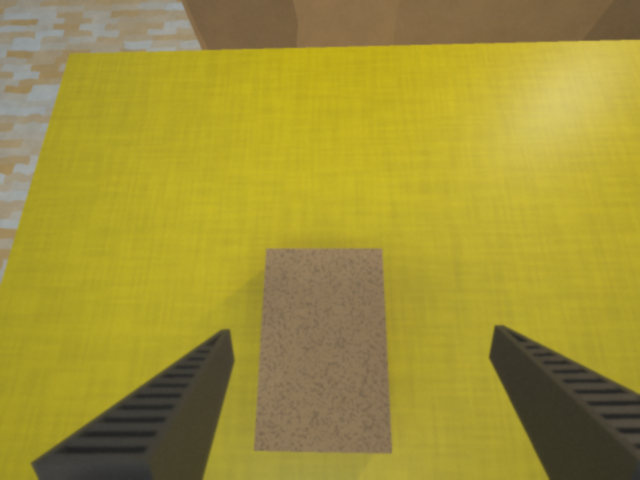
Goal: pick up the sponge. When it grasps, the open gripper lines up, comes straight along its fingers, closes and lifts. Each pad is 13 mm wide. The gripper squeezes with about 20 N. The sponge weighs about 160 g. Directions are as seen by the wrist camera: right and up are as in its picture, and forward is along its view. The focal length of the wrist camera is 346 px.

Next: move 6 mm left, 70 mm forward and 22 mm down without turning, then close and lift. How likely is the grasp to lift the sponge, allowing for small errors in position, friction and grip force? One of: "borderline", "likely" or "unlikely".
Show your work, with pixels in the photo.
Open fingertips: (254, 345) and (417, 343)
Their height above the table: 20 mm
Way in: clear.
The fingers overlap it by 17 mm from their tips.
Width at the pads: 66 mm
Once gripped, the pads press on it head-on.
Weight: about 160 g
Center of mass: (323, 342)
The pads can hold that.
Answer: likely
